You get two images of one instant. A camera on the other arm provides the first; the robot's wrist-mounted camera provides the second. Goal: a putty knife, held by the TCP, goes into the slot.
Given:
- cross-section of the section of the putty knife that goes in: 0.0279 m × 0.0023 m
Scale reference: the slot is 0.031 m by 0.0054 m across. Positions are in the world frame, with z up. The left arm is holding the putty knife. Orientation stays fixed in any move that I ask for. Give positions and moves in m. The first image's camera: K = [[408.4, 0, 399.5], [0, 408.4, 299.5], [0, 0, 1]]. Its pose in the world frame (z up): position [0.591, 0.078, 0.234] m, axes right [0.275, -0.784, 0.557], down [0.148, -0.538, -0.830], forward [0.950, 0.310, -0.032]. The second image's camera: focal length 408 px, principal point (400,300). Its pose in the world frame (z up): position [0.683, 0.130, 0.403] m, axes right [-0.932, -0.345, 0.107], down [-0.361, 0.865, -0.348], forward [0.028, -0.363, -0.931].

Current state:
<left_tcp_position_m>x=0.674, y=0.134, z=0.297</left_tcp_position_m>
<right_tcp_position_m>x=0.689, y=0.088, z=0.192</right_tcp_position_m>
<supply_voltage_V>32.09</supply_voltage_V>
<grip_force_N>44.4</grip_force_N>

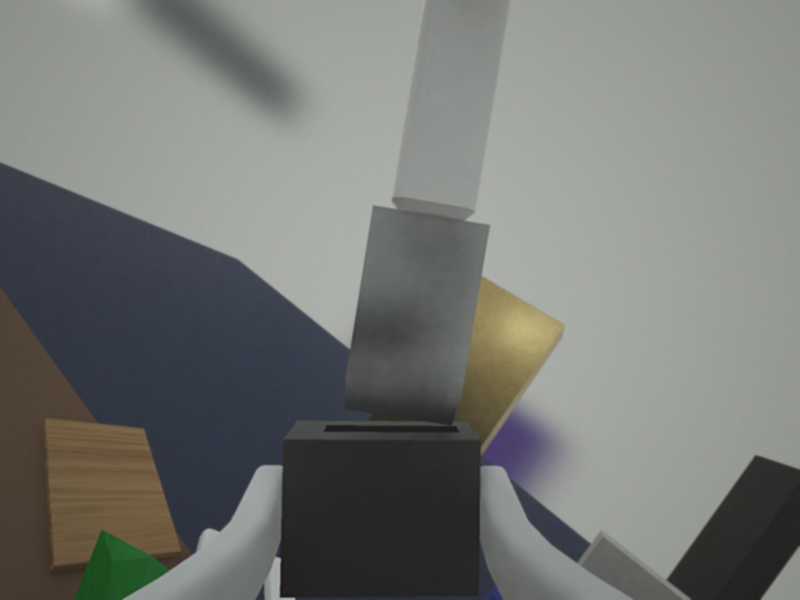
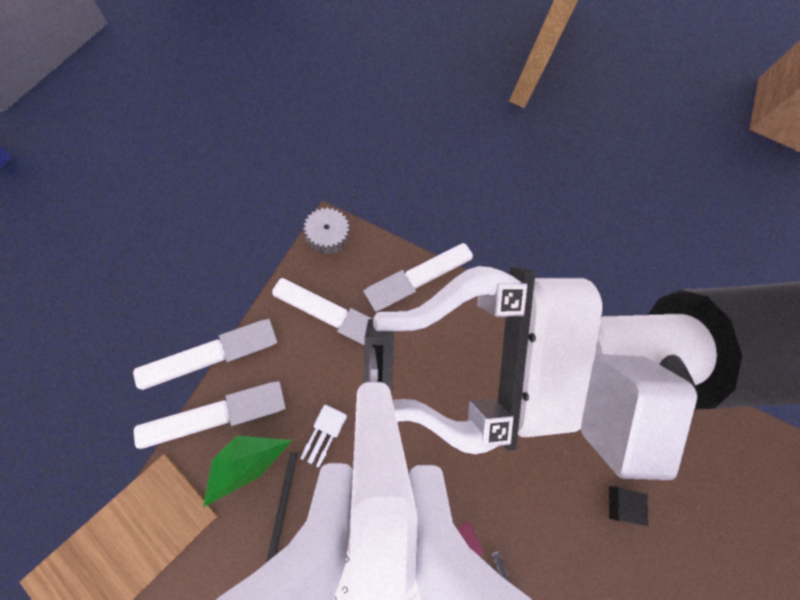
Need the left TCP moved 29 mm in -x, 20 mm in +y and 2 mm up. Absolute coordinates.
x=0.645, y=0.154, z=0.299
